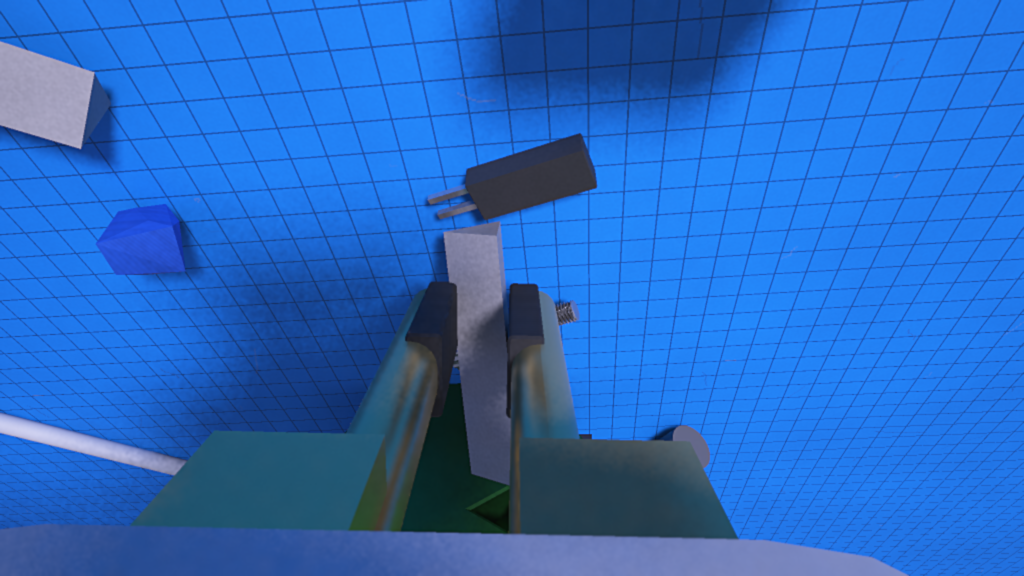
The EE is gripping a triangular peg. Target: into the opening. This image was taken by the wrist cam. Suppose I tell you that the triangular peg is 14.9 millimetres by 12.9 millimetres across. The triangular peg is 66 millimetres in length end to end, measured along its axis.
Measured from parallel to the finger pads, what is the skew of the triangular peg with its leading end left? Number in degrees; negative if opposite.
-6
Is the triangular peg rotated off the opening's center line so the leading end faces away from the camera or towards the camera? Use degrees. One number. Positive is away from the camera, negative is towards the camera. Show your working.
If it were straight, the triangular peg would be seen about 24° from end-on
It's seen about 56° from end-on
Its rear end leans 56 - 24 = 32° away from the camera, so its leading end points towards the camera
So: -32
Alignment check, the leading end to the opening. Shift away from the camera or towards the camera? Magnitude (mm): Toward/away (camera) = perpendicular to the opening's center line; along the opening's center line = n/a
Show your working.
Leading end at [503, 472], opening at [504, 509]
Gap along the axis ≈ 23.0 mm
Pushed straight in, it lands at [503, 506]
Its miss has a component of 3.0 px away from the camera
Scale that way ≈ 3.37 px/mm
Offset = 3.0 / 3.37 = 0.9 mm
So: 0.9 mm towards
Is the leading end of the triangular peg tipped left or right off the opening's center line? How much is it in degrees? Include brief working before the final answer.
Leading end at [503, 472]
50 mm back along its center line: [486, 293]
If it were straight, that would be at [505, 367]
The difference has a component of 22.5 px left
At about 4.47 px/mm, that's 22.5 / 4.47 = 5.0 mm
Its rear end leans asin(5.0 / 50) = 6° that way, so its leading end points right
So: 6° right
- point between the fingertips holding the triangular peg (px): [483, 316]
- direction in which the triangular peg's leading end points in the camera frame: [0.08, 0.95, 0.31]
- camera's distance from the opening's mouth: 20.1 cm
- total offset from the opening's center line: 1.0 mm
